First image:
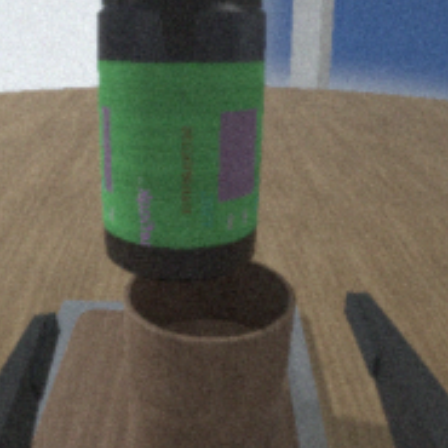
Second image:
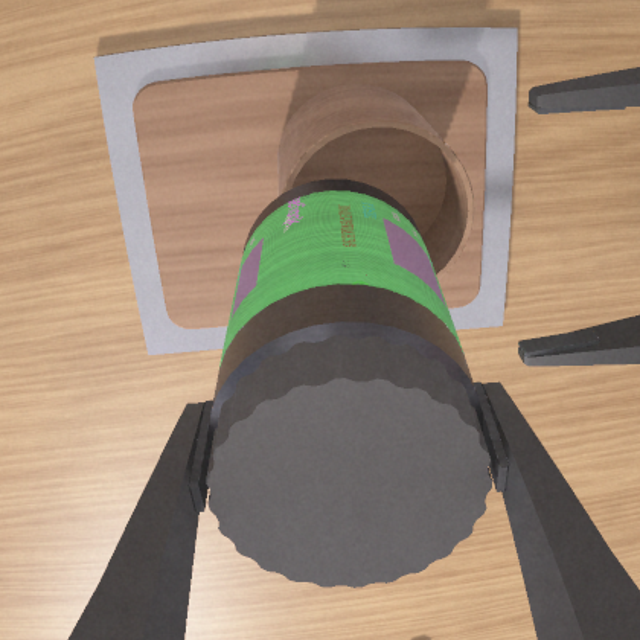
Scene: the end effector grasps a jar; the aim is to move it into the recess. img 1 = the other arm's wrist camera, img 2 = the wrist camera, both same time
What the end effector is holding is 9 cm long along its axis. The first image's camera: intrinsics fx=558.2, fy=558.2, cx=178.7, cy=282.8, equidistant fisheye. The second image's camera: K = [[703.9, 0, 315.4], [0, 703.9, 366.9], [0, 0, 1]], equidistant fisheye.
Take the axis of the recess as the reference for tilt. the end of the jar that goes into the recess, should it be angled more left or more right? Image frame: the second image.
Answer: left

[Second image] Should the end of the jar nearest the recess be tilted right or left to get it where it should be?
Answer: left

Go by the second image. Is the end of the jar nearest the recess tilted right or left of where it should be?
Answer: right

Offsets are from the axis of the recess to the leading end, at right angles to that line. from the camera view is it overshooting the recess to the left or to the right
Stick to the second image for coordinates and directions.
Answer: to the left

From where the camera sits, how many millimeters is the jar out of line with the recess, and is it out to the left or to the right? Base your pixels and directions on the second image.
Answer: 15.0 mm, to the left

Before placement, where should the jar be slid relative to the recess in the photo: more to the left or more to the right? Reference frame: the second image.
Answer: It should be slid more to the right.

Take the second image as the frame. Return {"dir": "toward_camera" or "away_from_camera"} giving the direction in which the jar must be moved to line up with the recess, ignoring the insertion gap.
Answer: {"dir": "toward_camera"}
